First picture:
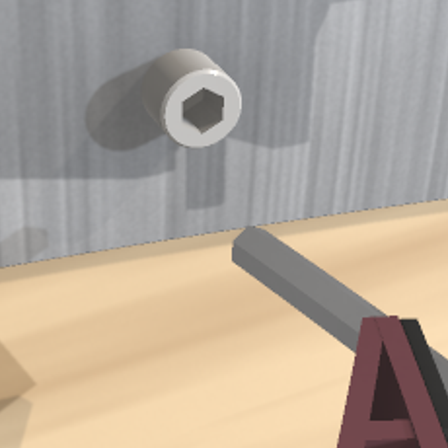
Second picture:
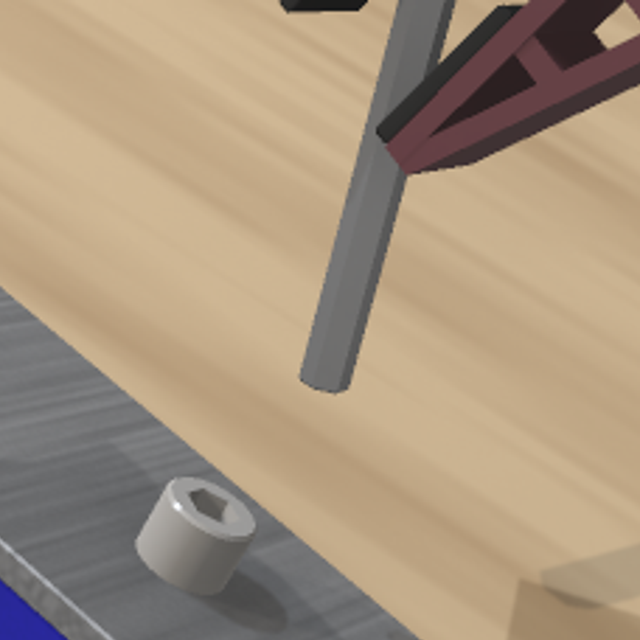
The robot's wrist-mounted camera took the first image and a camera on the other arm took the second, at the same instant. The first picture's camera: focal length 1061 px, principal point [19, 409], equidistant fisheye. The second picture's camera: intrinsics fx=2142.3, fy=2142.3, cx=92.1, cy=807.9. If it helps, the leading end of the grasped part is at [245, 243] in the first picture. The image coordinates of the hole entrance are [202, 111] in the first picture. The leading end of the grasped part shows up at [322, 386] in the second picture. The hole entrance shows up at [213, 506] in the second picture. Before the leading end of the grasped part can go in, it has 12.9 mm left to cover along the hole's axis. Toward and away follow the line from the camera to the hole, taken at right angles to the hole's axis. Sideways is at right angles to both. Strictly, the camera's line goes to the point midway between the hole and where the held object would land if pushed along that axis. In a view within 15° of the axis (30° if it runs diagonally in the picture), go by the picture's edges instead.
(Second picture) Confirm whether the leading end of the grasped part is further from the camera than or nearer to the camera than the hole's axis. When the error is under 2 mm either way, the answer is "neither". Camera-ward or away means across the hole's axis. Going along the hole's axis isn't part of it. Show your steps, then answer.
The second picture: tip at [322, 386], hole at [213, 506]
The first picture: tip at [245, 243], hole at [202, 111]
Let g be the gap along the axis, d the offset away from the second picture's camera, and s the offset to the right in the second picture
s ≈ 3.4 mm
In the second picture it looks 16.2 mm out along the axis: 0.9 g + 0.43 d = 16.2
In the first picture it looks 14.4 mm out along the axis: 0.54 g + 0.79 d - 0.27 s = 14.4
Solving: g = 13.0 mm, d = 10.5 mm
So: Further
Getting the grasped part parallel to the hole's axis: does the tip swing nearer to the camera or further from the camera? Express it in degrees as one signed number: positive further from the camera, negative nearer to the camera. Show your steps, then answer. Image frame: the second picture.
If it were straight, the grasped part would be seen about 69° from end-on
It's seen about 76° from end-on
Its back end leans 76 - 69 = 7° further from the camera, so its tip points nearer to the camera
So: +7
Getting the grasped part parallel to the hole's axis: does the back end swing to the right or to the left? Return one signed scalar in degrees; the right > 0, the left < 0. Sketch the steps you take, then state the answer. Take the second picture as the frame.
Tip at [322, 386]
30 mm back along its center line: [403, 89]
If it were straight, that would be at [477, 127]
The difference has a component of 83.5 px to the left
At about 10.43 px/mm, that's 83.5 / 10.43 = 8.0 mm
Its back end leans asin(8.0 / 30) = 15° that way, so its tip points to the right
So: +15
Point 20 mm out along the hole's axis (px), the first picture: [274, 189]
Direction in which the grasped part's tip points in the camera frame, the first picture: [-0.50, -0.55, 0.67]
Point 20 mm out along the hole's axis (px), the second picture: [308, 343]
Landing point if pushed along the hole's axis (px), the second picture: [263, 486]
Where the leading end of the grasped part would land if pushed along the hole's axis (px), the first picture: [204, 191]
